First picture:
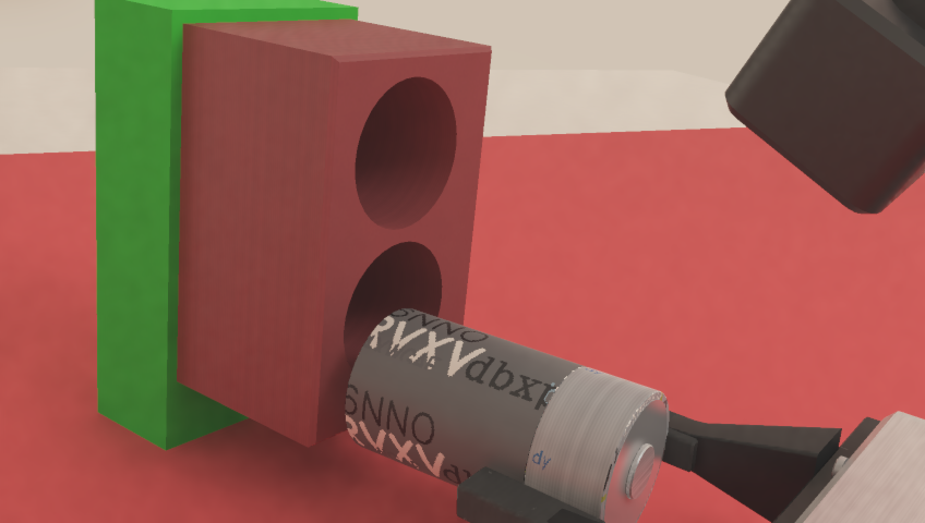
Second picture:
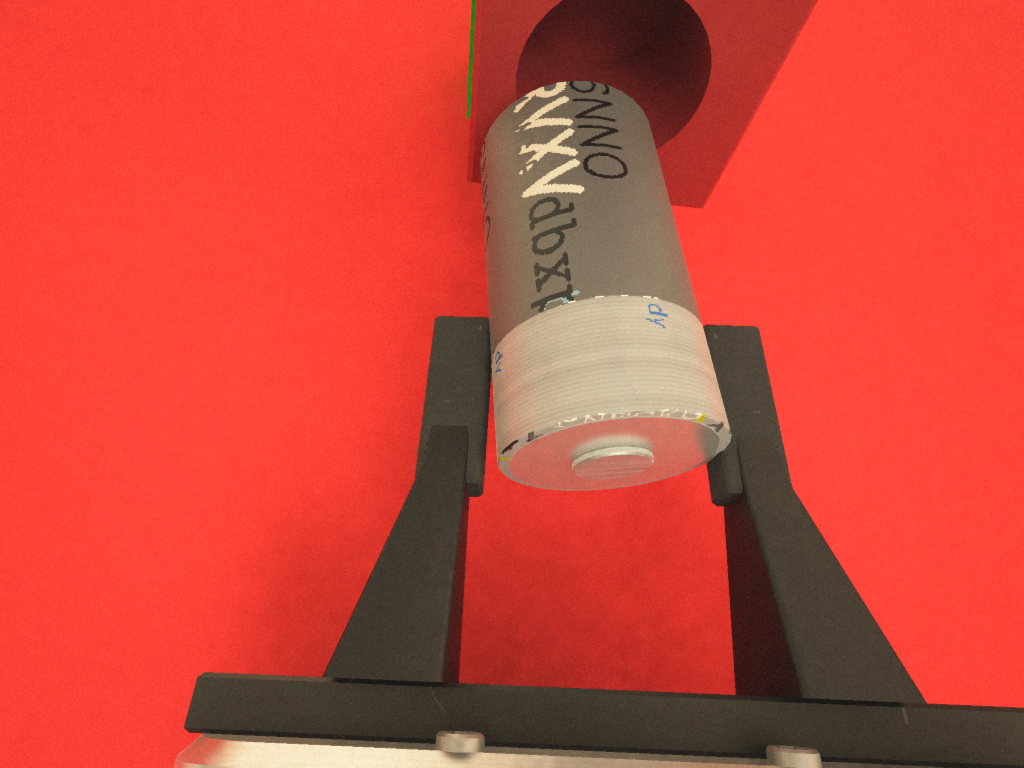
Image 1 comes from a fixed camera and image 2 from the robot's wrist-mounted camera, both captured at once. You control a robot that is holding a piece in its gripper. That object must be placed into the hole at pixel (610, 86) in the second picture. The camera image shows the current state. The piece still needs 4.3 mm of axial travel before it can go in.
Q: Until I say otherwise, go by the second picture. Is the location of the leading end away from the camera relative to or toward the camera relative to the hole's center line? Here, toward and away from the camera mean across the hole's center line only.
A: Away
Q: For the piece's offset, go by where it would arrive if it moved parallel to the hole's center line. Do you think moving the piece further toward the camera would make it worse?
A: No
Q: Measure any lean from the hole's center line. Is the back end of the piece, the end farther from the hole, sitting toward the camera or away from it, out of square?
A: Away from it
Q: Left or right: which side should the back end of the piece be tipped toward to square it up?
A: Left
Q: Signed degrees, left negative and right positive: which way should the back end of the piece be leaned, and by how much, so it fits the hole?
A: -6°
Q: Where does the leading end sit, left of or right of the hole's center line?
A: Left
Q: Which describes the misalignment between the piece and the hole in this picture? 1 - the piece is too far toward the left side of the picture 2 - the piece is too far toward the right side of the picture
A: 1
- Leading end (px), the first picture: (388, 377)
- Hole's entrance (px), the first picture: (395, 313)
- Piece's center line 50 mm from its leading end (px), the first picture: (587, 452)
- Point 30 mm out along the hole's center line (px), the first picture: (501, 353)
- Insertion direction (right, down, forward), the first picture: [-0.79, -0.26, 0.56]
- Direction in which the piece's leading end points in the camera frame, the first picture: [-0.85, -0.25, 0.47]
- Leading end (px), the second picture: (565, 159)
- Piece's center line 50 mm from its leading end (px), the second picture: (601, 390)
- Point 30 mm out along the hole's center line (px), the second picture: (620, 209)
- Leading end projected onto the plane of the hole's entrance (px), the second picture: (565, 144)
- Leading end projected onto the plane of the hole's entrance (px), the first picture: (374, 371)
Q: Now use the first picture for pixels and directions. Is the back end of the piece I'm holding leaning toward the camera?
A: No.
